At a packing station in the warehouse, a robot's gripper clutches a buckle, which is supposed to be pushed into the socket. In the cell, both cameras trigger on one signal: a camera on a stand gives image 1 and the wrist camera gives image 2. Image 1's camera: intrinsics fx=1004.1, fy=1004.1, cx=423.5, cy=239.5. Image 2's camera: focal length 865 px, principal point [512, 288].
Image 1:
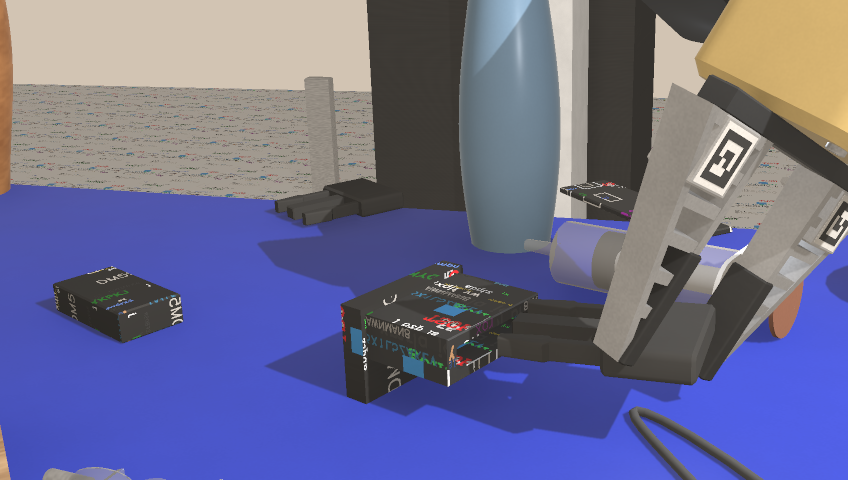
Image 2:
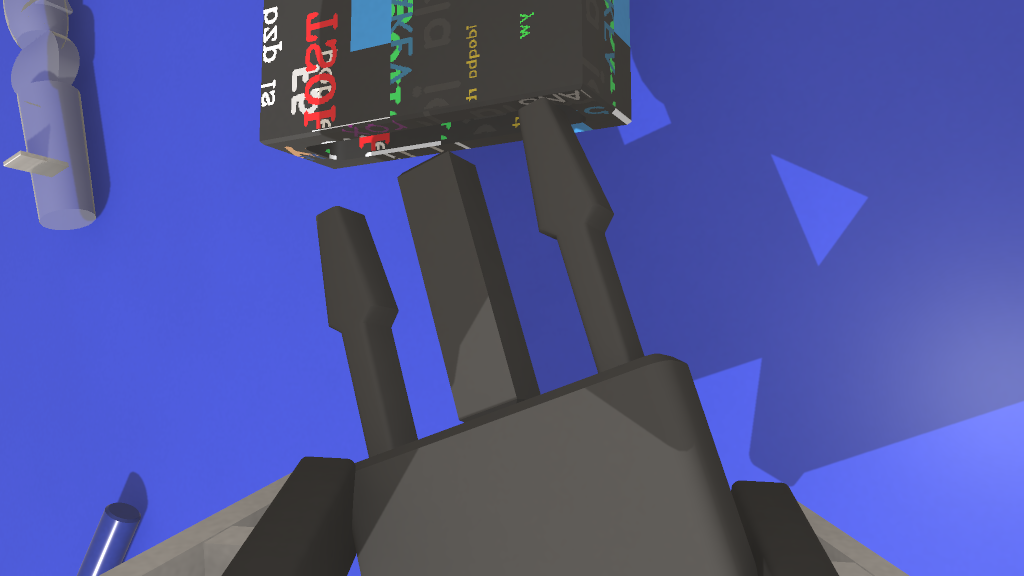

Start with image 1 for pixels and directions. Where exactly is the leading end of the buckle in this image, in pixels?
[515, 326]
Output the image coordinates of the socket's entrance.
[496, 338]
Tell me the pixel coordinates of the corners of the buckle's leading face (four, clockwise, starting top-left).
[530, 298], [531, 316], [498, 356], [497, 337]
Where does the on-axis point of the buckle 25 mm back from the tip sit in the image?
[603, 334]
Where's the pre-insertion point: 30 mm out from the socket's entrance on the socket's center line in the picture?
[587, 365]
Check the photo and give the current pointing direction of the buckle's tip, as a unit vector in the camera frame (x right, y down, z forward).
[-0.92, -0.05, 0.39]
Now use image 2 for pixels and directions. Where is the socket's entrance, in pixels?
[438, 135]
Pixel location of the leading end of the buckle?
[435, 167]
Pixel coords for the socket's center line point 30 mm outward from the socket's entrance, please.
[436, 396]
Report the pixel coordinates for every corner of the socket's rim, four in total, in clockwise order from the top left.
[300, 147], [565, 102], [591, 121], [337, 161]
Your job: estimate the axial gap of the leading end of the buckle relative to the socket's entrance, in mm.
5.0 mm
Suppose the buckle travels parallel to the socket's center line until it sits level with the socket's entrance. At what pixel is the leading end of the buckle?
[436, 122]
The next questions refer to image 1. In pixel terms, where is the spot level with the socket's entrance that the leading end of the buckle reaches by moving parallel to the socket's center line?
[500, 321]
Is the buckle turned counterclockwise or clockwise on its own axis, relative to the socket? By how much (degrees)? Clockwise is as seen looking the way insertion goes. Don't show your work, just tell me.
clockwise, 1°
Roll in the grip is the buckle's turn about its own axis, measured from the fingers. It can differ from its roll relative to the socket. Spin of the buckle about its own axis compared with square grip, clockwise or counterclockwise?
counterclockwise
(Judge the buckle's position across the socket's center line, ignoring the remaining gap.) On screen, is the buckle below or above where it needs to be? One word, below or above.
above
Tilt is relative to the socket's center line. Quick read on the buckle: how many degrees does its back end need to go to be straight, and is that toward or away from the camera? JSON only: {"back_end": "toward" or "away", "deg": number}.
{"back_end": "toward", "deg": 15}
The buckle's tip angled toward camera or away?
toward
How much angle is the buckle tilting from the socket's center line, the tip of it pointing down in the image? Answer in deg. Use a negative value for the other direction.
11
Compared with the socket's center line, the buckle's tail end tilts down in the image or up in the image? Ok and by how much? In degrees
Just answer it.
up, 11°
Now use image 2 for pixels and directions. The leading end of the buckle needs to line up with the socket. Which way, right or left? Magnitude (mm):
right, 0.3 mm
